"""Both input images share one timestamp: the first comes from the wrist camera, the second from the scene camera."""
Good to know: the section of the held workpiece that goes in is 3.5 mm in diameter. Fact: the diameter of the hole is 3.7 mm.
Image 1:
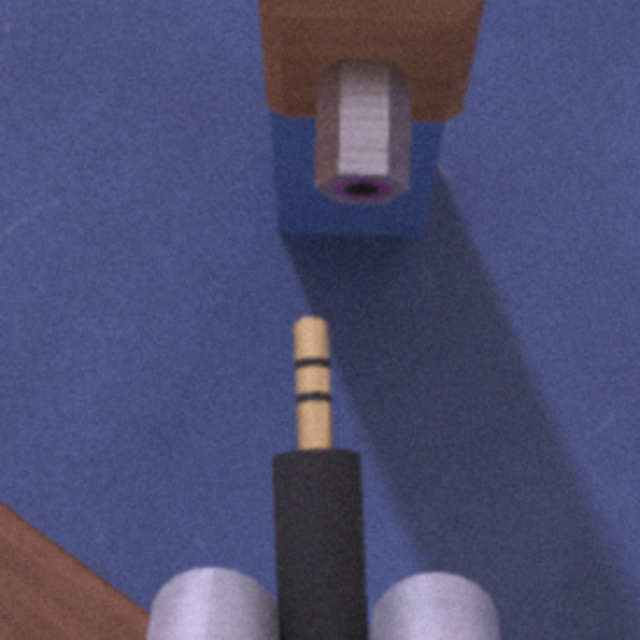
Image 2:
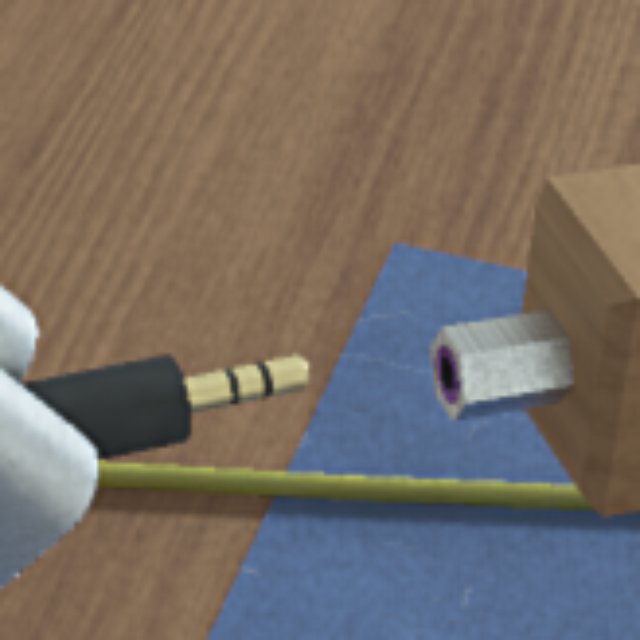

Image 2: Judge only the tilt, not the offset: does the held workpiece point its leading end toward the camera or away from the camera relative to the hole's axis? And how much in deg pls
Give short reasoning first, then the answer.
If it were straight, the held workpiece would be seen about 72° from end-on
It's seen about 69° from end-on
Its rear end leans 72 - 69 = 3° toward the camera, so its leading end points away from the camera
Answer: away, 3°
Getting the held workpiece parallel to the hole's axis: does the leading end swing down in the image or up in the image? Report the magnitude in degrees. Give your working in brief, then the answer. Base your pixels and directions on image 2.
Leading end at (304, 371)
20 mm back along its center line: (118, 410)
If it were straight, that would be at (114, 402)
The difference has a component of 7.9 px down in the image
At about 10.18 px/mm, that's 7.9 / 10.18 = 0.8 mm
Its rear end leans asin(0.8 / 20) = 2° that way, so its leading end points up in the image
Answer: down, 2°
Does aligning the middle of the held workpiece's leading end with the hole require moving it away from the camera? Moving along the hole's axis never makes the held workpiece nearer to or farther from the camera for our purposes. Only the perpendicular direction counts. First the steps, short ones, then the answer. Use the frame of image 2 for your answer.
Image 2: leading end at (304, 371), hole at (447, 374)
Image 1: leading end at (310, 320), hole at (362, 189)
Let g be the gap along the axis, d the offset away from image 2's camera, and s the offset downward in image 2
s ≈ -2.6 mm
In image 2 it looks 14.1 mm out along the axis: 0.94 g + 0.35 d = 14.1
In image 1 it looks -4.9 mm across the axis (right is positive): -0.78 d + 0.62 s = -4.9
Solving: g = 13.4 mm, d = 4.2 mm
Answer: no
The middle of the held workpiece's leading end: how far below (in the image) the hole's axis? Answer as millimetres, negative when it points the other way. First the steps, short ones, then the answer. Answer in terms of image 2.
Leading end at (304, 371), hole at (447, 374)
Gap along the axis ≈ 13.5 mm
Pushed straight in, it lands at (428, 351)
Its miss has a component of 25.5 px up in the image
Scale that way ≈ 9.96 px/mm
Offset = 25.5 / 9.96 = 2.6 mm
Answer: -2.6
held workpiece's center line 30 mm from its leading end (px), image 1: (322, 616)
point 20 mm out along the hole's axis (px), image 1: (358, 383)
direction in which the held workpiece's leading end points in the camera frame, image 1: [-0.04, -1.00, 0.08]
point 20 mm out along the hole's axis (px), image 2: (259, 405)
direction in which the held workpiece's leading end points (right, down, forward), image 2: [0.94, -0.17, 0.29]
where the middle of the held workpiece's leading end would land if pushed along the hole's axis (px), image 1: (313, 190)
